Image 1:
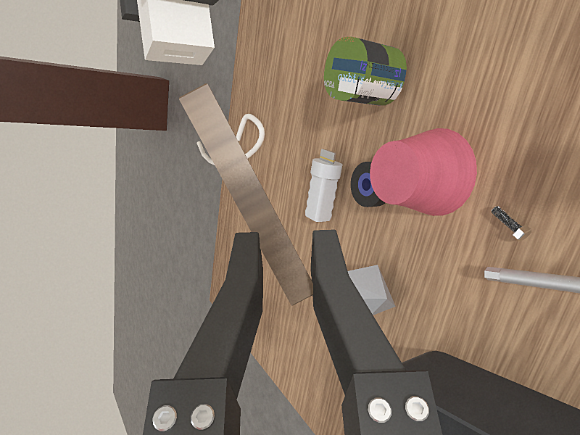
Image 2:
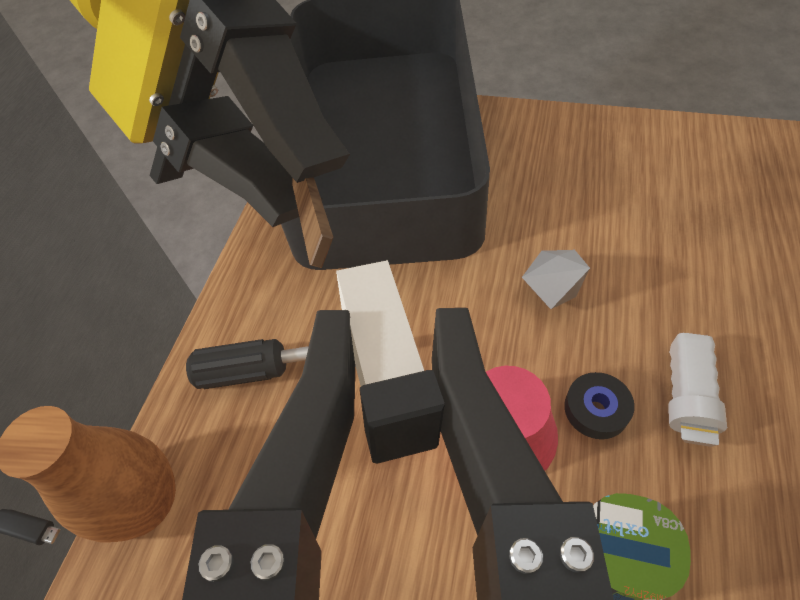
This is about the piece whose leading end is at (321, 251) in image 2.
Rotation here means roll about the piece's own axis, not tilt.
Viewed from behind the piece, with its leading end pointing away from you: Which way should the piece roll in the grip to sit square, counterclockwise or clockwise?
Counterclockwise
